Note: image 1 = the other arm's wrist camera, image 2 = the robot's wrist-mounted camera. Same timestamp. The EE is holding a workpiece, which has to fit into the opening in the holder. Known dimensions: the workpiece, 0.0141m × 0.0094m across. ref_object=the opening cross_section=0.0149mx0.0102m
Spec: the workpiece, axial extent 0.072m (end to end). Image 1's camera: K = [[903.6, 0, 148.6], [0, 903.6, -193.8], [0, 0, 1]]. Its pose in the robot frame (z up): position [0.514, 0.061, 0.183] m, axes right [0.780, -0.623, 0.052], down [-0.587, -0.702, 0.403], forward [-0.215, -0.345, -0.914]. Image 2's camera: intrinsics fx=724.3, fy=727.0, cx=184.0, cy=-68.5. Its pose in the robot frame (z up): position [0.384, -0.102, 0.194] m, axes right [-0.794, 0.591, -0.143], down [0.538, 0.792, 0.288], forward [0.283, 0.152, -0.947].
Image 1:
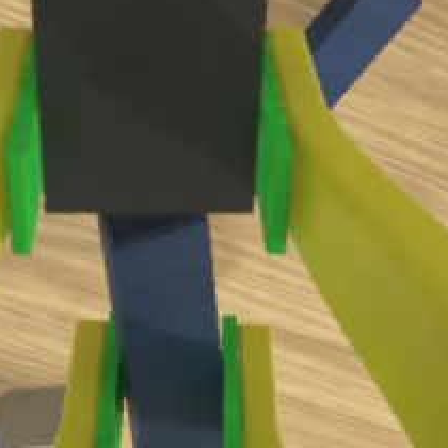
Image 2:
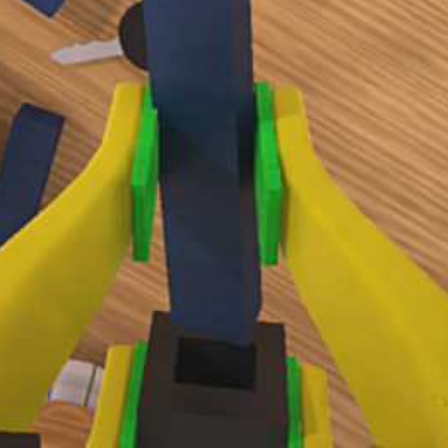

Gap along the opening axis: 10.5 mm
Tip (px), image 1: (150, 206)

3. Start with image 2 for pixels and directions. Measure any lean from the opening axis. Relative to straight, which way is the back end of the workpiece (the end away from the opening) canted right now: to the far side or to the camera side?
Camera side

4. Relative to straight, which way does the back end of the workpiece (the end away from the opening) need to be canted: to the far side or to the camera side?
Far side
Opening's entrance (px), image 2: (215, 362)

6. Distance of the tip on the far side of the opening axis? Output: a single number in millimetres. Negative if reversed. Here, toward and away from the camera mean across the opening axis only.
-0.2
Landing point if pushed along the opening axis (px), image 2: (214, 363)
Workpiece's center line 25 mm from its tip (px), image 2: (210, 203)
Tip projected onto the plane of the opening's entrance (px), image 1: (150, 151)

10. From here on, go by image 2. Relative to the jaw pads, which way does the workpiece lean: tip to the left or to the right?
Right

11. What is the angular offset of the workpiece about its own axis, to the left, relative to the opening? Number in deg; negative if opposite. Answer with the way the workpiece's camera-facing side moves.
17

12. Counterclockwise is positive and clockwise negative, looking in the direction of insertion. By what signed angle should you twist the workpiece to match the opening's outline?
+17°
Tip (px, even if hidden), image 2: (217, 318)

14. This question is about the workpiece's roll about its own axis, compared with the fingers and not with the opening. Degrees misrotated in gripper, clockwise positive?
+20°

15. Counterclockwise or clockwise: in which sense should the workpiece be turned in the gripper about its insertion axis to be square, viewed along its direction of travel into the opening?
Counterclockwise
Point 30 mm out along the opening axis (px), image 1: (149, 300)
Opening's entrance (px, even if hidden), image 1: (149, 149)
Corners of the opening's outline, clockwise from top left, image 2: (178, 336), (256, 344), (256, 391), (173, 382)

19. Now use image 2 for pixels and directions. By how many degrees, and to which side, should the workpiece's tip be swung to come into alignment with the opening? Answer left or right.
6 degrees, left

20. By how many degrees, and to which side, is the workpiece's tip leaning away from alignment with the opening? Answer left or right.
6 degrees, right
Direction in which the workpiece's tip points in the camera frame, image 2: [0.06, 0.95, 0.31]
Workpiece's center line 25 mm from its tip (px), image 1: (165, 331)
